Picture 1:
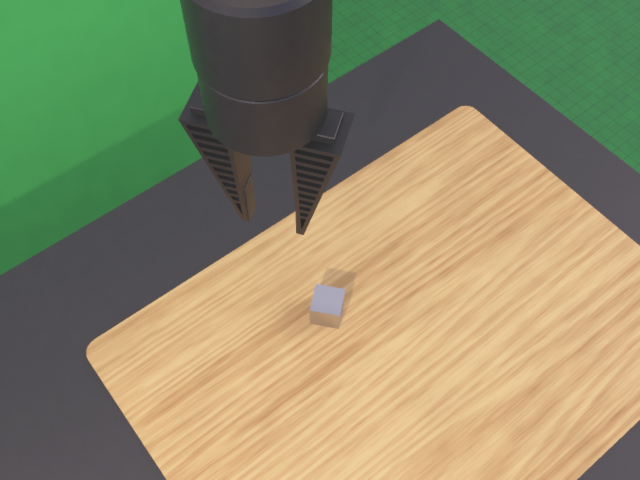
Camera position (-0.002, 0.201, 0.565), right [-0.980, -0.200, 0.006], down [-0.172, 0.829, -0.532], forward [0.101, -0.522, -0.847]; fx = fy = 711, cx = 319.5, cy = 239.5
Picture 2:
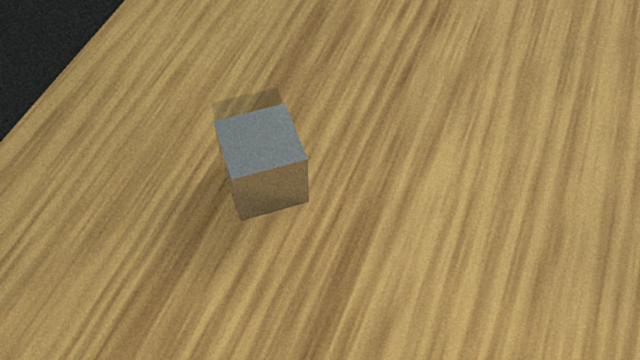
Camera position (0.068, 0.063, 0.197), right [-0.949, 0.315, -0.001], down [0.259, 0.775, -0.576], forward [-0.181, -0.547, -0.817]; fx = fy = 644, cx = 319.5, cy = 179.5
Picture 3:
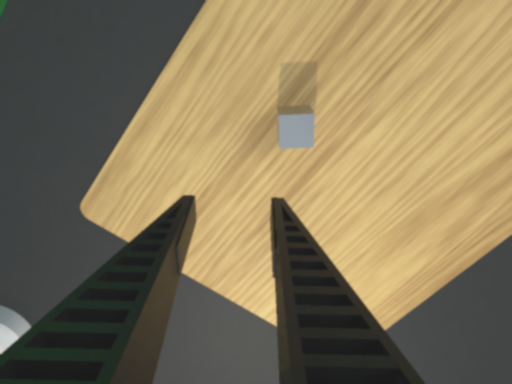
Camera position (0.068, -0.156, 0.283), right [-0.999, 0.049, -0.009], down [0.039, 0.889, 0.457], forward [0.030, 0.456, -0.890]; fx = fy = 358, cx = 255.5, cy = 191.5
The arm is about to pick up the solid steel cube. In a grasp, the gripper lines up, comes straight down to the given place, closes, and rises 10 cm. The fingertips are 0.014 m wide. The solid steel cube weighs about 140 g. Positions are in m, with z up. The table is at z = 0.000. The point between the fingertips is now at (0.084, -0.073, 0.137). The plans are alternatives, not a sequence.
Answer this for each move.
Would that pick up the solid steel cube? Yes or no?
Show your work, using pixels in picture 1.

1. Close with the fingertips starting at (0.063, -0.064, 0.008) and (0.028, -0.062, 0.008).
Open fingertips: (304, 314) and (343, 324)
Their height above the table: 0.008 m
Way in: clear.
The fingers overlap it by 0.018 m from their tips.
Width at the pads: 0.025 m
Once gripped, the pads press on it head-on.
Weight: about 140 g
Center of mass: (327, 306), 0.011 m horizontally from the middle of where it's gripped
The pads can hold that.
Answer: Yes

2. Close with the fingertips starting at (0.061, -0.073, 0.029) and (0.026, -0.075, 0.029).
Open fingertips: (308, 295) and (349, 300)
Their height above the table: 0.029 m
Way in: clear.
Between the pads: nothing. They close 0.003 m short of it.
Answer: No
